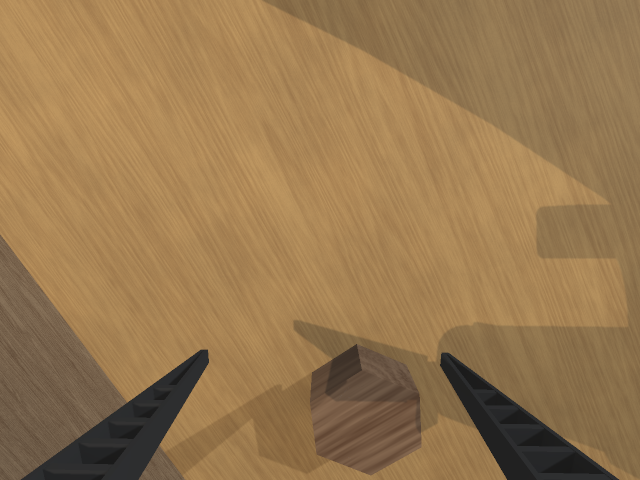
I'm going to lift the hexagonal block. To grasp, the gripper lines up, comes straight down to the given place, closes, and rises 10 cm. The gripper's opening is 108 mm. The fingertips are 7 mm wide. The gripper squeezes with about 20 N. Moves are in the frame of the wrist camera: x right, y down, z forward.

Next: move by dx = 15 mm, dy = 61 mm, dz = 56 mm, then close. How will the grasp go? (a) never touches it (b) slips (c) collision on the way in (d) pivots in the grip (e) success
e

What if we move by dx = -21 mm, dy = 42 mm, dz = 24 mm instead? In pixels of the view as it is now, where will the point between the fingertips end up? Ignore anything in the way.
(284, 415)

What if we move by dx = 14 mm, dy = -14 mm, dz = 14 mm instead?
(351, 318)

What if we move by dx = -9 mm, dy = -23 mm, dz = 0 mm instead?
(303, 307)

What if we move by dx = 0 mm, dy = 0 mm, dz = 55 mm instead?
(322, 322)

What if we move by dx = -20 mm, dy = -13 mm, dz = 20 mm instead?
(285, 318)

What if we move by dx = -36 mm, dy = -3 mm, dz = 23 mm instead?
(257, 335)
